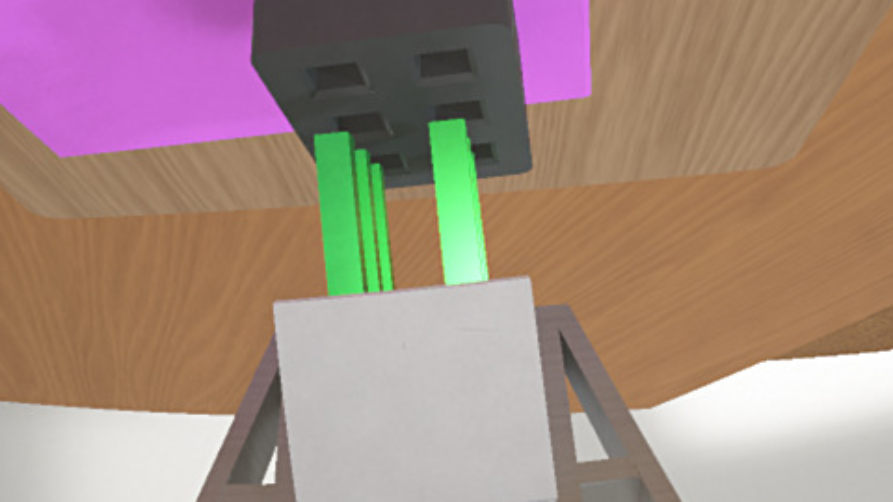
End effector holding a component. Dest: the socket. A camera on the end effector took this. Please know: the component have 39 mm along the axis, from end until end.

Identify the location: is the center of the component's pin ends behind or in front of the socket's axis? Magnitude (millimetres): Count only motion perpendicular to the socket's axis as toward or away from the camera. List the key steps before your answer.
Leading end at (403, 147), socket at (408, 122)
Gap along the axis ≈ 4.0 mm
Pushed straight in, it lands at (401, 116)
Its miss has a component of 5.7 px toward the viewer
Scale that way ≈ 3.74 px/mm
Offset = 5.7 / 3.74 = 1.5 mm
Final answer: 1.5 mm in front
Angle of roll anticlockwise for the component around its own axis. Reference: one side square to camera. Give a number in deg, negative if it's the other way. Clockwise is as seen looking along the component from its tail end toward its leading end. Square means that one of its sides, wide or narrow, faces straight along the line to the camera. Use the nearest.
5
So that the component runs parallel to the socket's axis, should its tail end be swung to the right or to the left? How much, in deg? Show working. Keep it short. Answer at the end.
Leading end at (403, 147)
30 mm back along its center line: (431, 405)
If it were straight, that would be at (418, 404)
The difference has a component of 13.4 px to the right
At about 9.13 px/mm, that's 13.4 / 9.13 = 1.5 mm
Its tail end leans asin(1.5 / 30) = 3° that way, so its leading end points to the left
Final answer: 3° left
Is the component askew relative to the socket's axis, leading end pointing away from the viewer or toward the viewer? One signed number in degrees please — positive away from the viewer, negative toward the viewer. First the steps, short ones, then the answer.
If it were straight, the component would be seen about 65° from end-on
It's seen about 81° from end-on
Its tail end leans 81 - 65 = 16° away from the viewer, so its leading end points toward the viewer
Final answer: -16
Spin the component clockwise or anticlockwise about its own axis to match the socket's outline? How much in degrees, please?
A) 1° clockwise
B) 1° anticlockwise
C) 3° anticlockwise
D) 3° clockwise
C
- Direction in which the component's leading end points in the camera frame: [-0.12, -0.97, 0.23]
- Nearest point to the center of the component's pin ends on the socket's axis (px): (409, 152)
